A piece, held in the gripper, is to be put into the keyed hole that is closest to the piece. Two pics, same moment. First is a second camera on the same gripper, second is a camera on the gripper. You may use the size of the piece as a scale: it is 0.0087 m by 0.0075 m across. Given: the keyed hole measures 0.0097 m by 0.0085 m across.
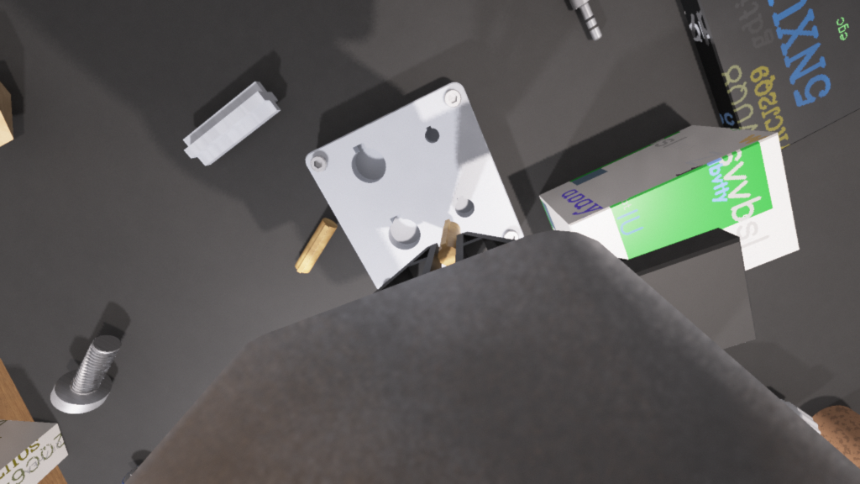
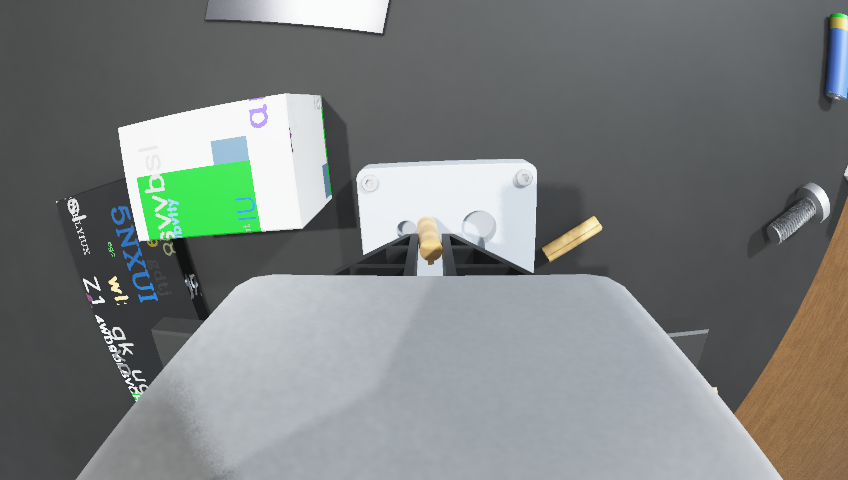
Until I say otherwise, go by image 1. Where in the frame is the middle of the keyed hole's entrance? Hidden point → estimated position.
[464, 208]
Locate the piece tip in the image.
[451, 230]
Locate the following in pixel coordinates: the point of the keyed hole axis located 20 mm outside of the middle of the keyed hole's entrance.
[467, 221]
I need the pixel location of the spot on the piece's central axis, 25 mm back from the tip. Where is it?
[448, 253]
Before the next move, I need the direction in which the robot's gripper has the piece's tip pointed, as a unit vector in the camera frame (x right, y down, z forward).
[0.06, -0.36, 0.93]
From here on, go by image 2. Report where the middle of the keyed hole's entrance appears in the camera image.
[406, 230]
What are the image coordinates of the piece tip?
[426, 225]
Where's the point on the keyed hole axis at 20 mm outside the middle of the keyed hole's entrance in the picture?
[403, 246]
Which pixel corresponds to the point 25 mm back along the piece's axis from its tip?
[430, 247]
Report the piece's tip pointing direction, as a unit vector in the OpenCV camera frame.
[-0.05, -0.31, 0.95]
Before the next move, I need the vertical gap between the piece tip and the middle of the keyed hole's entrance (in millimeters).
8.5 mm
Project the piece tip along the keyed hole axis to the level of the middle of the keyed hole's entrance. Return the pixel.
[426, 219]
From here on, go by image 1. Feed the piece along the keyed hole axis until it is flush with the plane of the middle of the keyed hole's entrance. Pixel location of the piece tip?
[451, 224]
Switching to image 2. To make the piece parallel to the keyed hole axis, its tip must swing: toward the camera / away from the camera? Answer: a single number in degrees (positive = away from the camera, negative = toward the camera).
0
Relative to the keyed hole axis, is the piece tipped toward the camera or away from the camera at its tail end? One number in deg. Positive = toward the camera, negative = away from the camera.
0
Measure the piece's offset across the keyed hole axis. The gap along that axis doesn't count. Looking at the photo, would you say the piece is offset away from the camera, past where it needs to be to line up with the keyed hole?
No
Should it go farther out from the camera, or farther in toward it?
Farther out from the camera, 5.3 mm.
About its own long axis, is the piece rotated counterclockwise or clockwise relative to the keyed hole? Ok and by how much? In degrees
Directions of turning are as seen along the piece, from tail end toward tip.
clockwise, 2°
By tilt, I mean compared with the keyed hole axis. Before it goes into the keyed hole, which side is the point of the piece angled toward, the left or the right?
It's angled toward the left.
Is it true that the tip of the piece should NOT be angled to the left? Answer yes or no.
yes
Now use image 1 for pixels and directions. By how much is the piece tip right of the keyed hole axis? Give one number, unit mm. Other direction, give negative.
-6.5
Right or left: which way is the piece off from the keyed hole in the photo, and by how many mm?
Left, 6.5 mm
